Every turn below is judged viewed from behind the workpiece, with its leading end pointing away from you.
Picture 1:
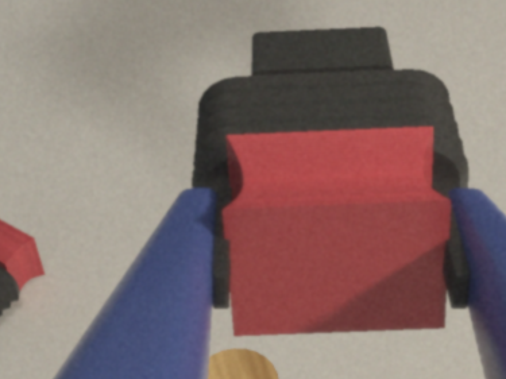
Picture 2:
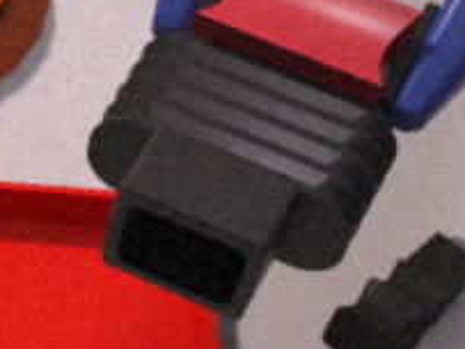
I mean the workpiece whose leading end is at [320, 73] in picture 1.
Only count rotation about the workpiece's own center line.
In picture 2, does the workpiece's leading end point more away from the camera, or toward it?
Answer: toward
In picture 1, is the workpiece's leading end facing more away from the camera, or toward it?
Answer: away
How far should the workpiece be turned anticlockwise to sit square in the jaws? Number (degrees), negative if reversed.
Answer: -3
